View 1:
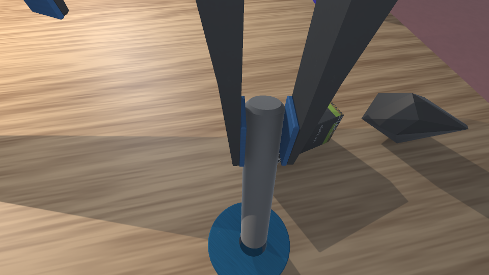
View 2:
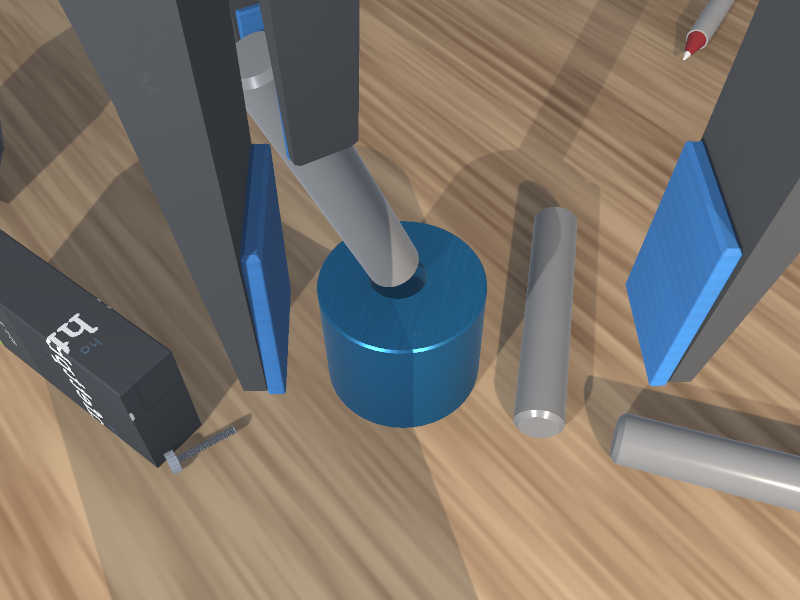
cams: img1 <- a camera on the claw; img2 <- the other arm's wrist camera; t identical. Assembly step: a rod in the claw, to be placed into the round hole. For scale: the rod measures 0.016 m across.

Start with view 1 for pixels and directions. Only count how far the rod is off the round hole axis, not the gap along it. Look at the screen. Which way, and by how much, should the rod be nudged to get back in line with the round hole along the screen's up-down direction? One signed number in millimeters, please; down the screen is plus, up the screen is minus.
+0.9 mm

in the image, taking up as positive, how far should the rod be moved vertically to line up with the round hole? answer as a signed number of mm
-0.9 mm

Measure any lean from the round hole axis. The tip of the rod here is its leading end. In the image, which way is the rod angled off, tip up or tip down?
Tip down

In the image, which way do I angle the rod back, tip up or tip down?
Tip up
